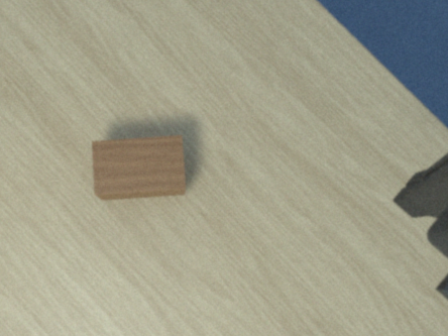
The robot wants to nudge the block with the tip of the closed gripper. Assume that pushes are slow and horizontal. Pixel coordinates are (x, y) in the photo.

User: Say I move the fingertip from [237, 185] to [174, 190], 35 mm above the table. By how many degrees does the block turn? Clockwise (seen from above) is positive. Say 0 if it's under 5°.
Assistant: 15
